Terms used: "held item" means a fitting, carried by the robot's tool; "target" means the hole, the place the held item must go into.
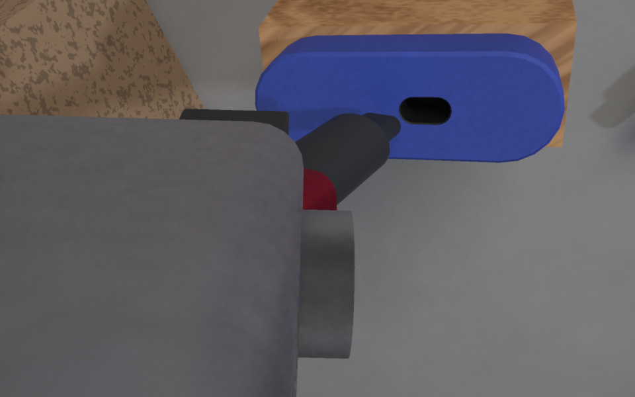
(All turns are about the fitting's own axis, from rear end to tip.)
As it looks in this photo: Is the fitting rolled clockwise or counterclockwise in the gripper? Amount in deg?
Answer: counterclockwise, 6 degrees

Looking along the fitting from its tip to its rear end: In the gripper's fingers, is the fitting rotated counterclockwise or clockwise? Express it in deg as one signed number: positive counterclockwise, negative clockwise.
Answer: -6

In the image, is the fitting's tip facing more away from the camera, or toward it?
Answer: away

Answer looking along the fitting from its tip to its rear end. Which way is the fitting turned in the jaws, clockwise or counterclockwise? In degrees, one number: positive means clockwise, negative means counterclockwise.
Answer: 6
